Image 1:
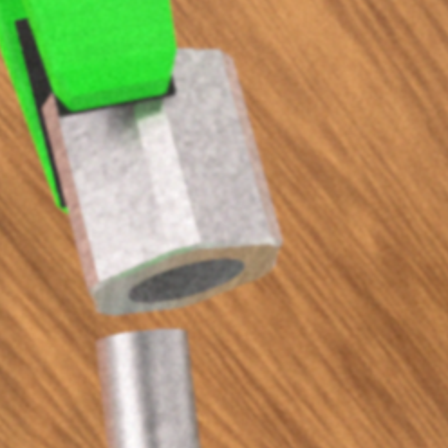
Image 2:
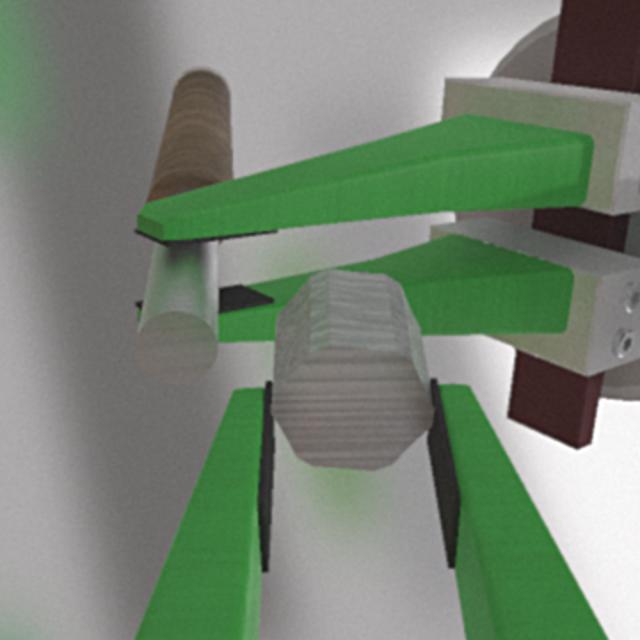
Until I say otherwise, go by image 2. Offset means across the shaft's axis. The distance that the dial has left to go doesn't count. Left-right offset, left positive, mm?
-18 mm

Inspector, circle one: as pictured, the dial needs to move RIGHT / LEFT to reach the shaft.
Left

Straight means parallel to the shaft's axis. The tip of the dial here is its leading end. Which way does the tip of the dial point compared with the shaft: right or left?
Right

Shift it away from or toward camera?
Away

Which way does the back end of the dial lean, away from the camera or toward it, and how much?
Away from the camera, 7 degrees.

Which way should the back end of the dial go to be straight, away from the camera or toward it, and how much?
Toward the camera, 7 degrees.
